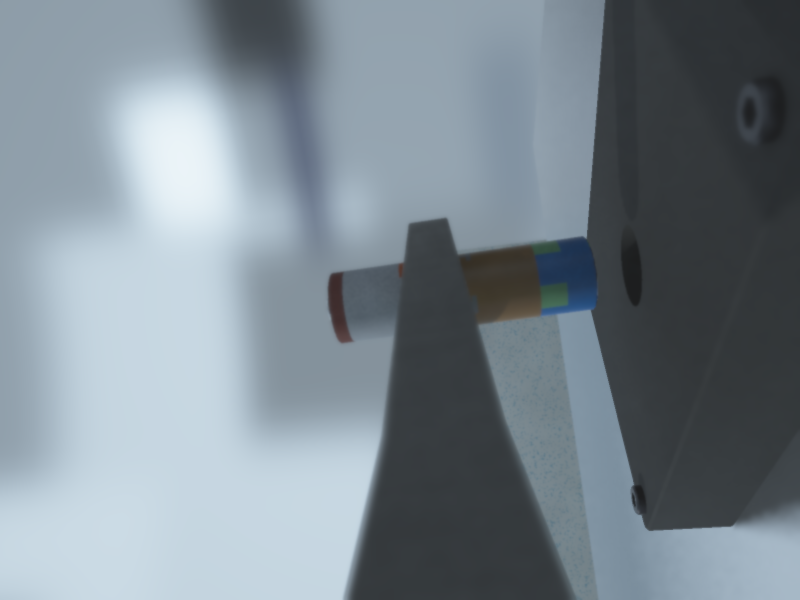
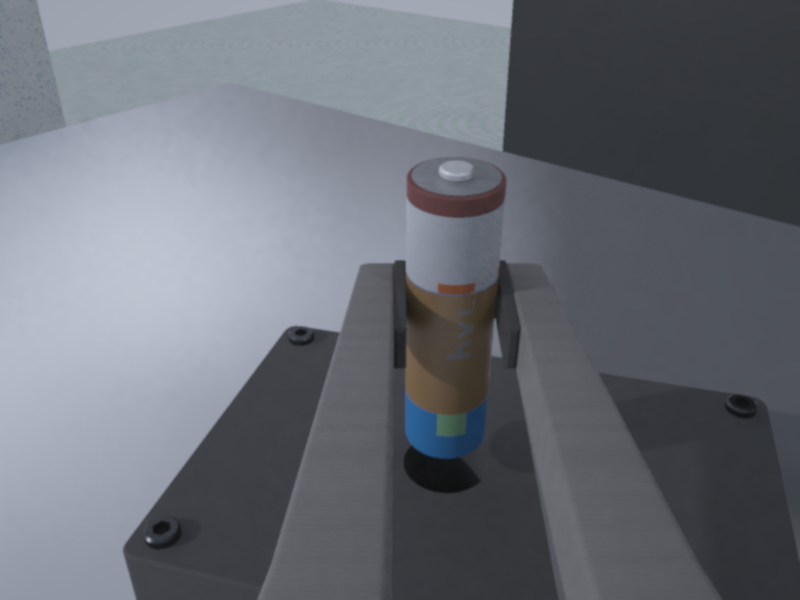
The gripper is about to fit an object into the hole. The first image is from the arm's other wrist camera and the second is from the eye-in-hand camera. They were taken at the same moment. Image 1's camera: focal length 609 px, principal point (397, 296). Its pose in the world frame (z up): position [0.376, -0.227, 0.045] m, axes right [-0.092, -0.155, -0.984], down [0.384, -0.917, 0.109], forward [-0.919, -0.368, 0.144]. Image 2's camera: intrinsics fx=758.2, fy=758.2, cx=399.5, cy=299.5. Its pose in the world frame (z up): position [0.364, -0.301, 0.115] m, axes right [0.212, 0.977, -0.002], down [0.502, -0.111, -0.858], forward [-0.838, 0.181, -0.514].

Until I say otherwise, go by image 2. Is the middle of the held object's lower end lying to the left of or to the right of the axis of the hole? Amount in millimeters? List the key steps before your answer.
Tip at (444, 430), hole at (445, 462)
Gap along the axis ≈ 7.8 mm
Pushed straight in, it lands at (443, 463)
Its miss has a component of 1.7 px left
Scale that way ≈ 5.41 px/mm
Offset = 1.7 / 5.41 = 0.3 mm
Answer: left, 0.3 mm

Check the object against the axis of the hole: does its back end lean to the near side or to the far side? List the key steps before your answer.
Tip at (444, 430)
50 mm back along its center line: (456, 175)
If it were straight, that would be at (454, 167)
The difference has a component of 7.3 px to the near side
At about 2.55 px/mm, that's 7.3 / 2.55 = 2.9 mm
Its back end leans asin(2.9 / 50) = 3° that way, so its tip points to the far side
Answer: near side

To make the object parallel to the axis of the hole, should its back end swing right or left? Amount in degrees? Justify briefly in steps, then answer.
Tip at (444, 430)
50 mm back along its center line: (456, 175)
If it were straight, that would be at (454, 167)
The difference has a component of 2.2 px right
At about 6.94 px/mm, that's 2.2 / 6.94 = 0.3 mm
Its back end leans asin(0.3 / 50) = 0° that way
Answer: 0 degrees
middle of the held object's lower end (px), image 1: (588, 272)
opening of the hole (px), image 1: (630, 265)
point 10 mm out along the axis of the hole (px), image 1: (577, 271)
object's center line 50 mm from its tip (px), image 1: (335, 308)
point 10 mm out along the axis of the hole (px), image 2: (447, 420)
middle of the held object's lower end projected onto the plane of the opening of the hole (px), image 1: (631, 267)

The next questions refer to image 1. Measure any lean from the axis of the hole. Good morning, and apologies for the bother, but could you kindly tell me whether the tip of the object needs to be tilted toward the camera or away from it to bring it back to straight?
Toward

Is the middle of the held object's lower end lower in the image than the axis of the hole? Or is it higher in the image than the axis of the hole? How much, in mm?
lower, 0.4 mm
